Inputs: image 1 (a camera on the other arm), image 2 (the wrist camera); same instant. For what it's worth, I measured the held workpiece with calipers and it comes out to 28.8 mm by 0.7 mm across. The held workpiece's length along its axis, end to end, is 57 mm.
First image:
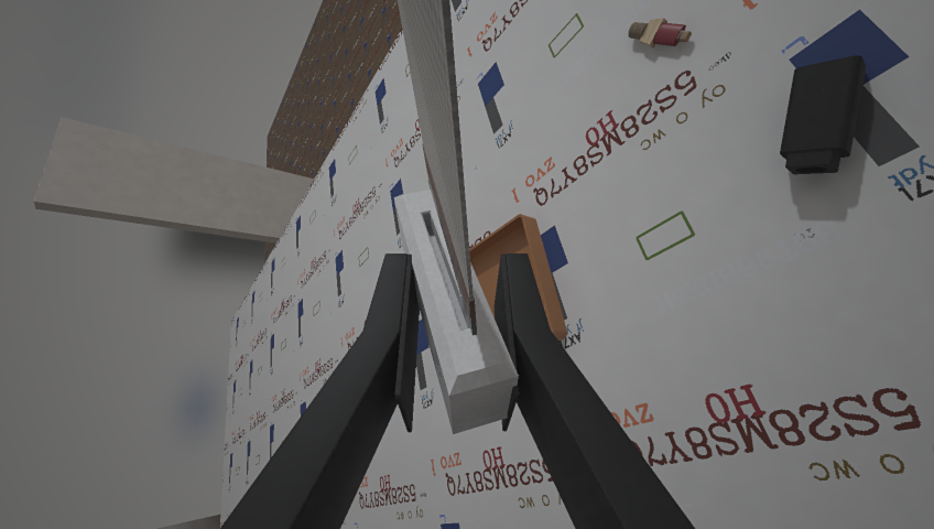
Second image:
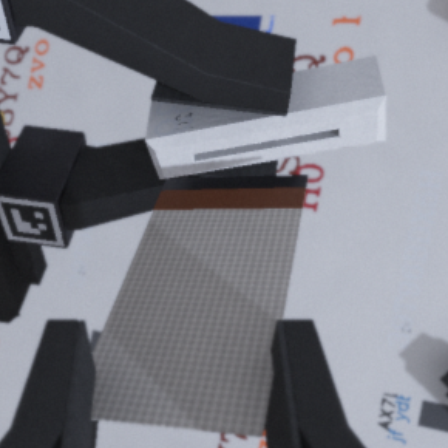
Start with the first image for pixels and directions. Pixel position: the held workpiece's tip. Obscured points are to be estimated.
(450, 252)
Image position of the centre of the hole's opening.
(443, 262)
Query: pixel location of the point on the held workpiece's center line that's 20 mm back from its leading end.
(436, 154)
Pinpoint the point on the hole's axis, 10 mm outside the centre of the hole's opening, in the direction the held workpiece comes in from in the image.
(440, 220)
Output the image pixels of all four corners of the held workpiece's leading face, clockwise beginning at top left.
(430, 190), (434, 189), (476, 331), (471, 332)
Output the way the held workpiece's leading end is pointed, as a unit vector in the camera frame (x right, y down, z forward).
[0.05, 0.56, 0.83]
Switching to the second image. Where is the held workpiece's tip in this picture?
(235, 178)
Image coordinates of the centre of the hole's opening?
(263, 146)
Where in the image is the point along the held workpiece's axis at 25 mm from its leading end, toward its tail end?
(208, 266)
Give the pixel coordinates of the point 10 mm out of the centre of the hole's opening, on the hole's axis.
(264, 178)
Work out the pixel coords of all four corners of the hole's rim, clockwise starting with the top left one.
(192, 155), (338, 129), (338, 137), (194, 162)
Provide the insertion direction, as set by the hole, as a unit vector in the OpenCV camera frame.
[0.04, -0.81, 0.58]
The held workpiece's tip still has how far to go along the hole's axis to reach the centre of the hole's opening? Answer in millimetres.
8.1 mm
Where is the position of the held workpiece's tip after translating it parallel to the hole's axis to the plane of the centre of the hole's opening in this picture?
(235, 152)
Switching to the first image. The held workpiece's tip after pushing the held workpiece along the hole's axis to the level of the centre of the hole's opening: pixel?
(452, 286)
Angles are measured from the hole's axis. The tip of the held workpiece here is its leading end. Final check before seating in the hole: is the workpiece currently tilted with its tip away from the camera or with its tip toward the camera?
It is tilted with its tip 10° away from the camera.
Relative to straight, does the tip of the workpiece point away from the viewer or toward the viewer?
away
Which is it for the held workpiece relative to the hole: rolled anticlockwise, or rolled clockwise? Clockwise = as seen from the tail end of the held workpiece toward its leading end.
Clockwise
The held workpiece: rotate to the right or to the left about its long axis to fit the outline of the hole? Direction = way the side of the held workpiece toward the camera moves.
Right
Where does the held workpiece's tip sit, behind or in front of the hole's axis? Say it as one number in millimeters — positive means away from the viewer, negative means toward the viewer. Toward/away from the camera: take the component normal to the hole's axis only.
-5.8
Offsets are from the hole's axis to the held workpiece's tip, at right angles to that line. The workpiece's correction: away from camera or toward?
Away from the camera.
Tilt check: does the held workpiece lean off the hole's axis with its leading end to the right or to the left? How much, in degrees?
Right, 3°
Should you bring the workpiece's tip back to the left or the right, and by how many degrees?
The left, 3°
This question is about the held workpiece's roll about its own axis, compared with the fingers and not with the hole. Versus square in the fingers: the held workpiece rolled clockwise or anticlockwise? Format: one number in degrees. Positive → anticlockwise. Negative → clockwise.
13
